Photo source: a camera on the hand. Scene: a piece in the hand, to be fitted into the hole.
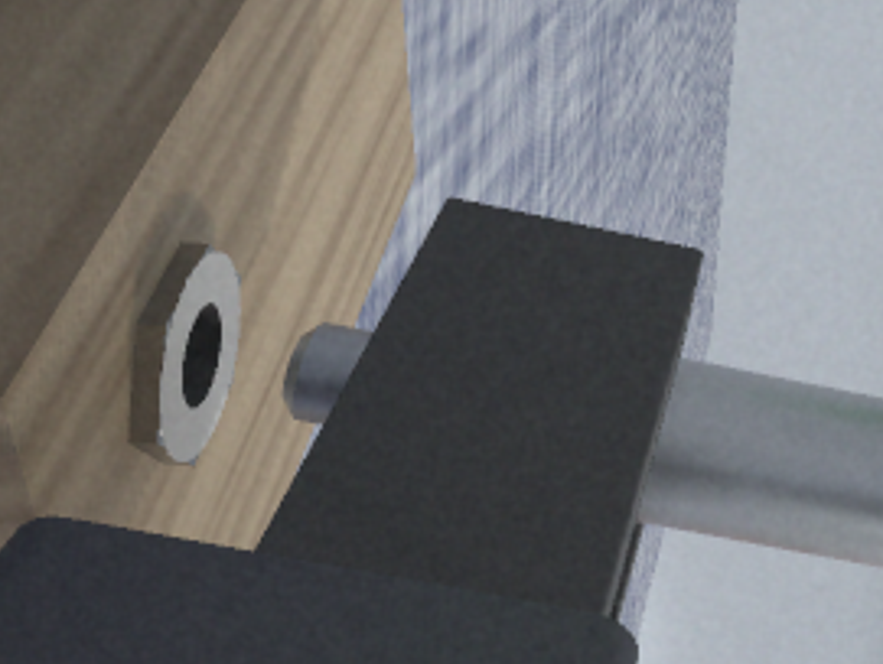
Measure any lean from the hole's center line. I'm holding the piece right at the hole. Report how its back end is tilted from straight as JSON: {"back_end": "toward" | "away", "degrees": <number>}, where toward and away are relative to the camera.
{"back_end": "away", "degrees": 3}
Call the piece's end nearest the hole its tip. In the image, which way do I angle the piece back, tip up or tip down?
Tip down
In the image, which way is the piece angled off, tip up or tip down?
Tip up
